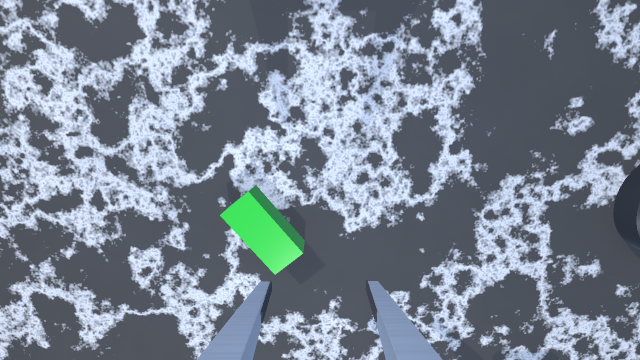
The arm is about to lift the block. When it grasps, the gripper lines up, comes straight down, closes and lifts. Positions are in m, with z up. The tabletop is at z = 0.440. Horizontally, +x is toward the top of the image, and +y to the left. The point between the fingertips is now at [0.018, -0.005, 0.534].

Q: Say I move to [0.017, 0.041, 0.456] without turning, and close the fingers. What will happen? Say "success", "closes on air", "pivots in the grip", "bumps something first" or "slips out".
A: success

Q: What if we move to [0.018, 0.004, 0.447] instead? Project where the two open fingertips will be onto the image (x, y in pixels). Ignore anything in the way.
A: [279, 224] and [337, 224]

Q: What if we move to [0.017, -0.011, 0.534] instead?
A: [283, 286] and [377, 286]

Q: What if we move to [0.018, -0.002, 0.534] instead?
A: [267, 285] and [361, 284]

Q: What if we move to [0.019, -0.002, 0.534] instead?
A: [266, 284] and [360, 283]

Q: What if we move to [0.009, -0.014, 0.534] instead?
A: [291, 301] and [384, 301]

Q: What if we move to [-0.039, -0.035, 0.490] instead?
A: [327, 321] and [395, 321]

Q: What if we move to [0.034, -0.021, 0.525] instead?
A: [303, 249] and [394, 248]

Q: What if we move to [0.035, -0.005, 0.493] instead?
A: [281, 224] and [355, 224]
